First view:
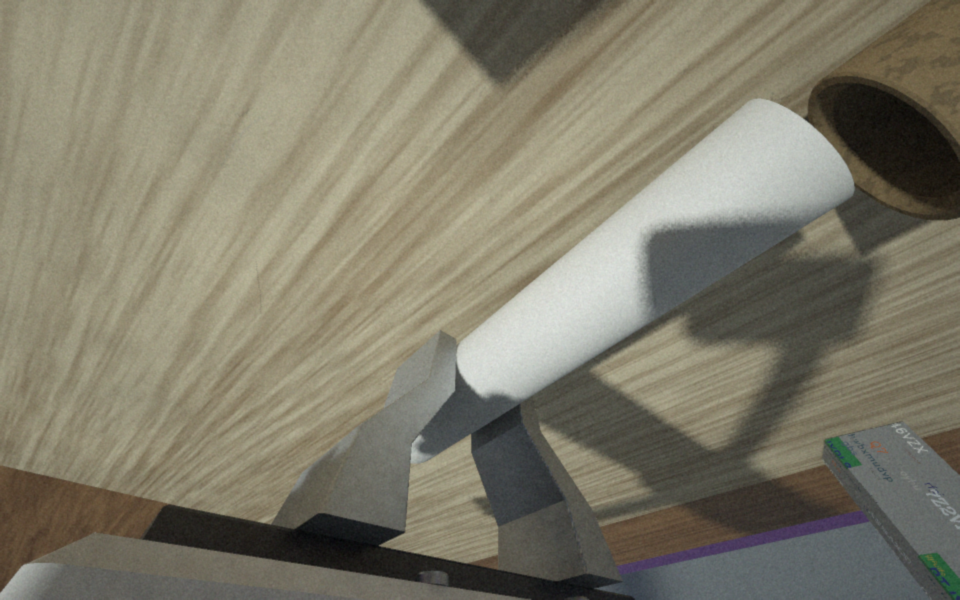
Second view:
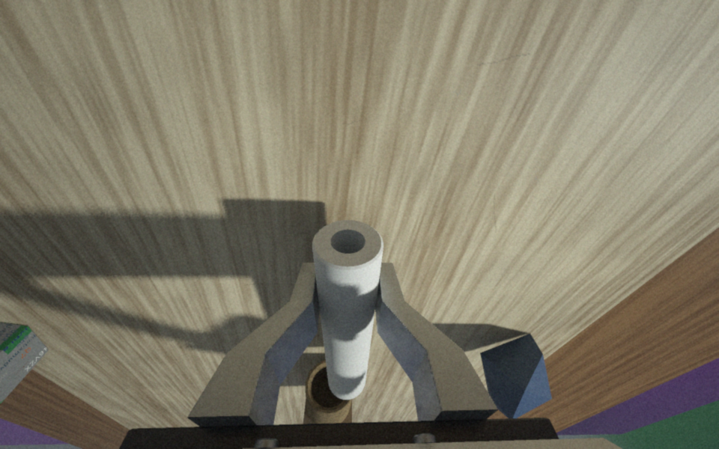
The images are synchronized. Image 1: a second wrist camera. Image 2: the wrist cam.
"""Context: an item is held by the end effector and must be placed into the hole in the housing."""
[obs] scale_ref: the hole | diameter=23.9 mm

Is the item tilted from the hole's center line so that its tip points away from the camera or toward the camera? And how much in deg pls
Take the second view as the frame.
away, 1°
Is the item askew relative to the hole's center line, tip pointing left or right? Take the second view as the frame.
right
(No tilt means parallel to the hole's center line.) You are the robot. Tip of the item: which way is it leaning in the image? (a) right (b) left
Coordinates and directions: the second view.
a
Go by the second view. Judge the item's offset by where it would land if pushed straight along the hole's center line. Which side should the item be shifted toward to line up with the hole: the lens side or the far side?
the lens side
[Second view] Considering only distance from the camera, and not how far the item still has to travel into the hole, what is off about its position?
It is too far from the camera
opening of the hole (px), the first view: (876, 150)
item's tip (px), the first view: (794, 150)
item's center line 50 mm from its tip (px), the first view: (568, 314)
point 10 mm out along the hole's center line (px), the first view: (810, 190)
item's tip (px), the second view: (347, 377)
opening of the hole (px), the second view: (330, 384)
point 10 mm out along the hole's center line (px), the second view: (330, 378)
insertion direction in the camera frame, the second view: [-0.10, 0.77, 0.63]
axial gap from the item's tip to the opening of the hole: 10.2 mm
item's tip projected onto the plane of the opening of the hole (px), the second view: (345, 384)
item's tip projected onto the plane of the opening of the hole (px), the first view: (865, 103)
